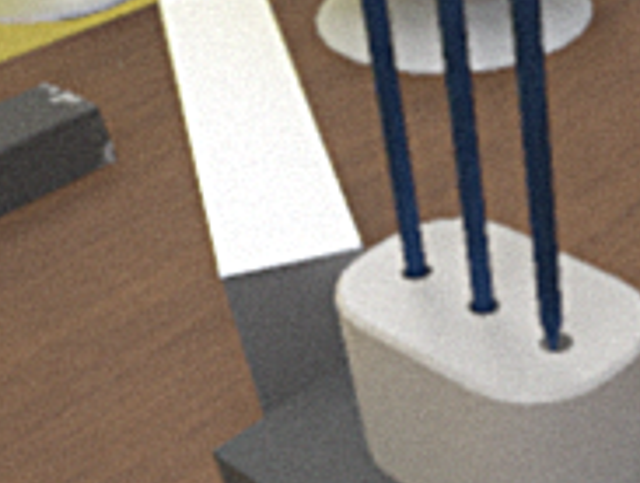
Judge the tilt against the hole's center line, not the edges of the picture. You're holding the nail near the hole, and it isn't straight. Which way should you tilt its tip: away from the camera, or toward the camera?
toward
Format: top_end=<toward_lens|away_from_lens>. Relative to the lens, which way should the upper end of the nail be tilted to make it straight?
top_end=away_from_lens
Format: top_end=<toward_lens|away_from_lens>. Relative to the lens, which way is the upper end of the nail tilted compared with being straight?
top_end=toward_lens
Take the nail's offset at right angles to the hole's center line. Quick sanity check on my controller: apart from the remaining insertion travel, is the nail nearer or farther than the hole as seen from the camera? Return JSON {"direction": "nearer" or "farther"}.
{"direction": "nearer"}
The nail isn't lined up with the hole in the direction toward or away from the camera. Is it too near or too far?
Too near
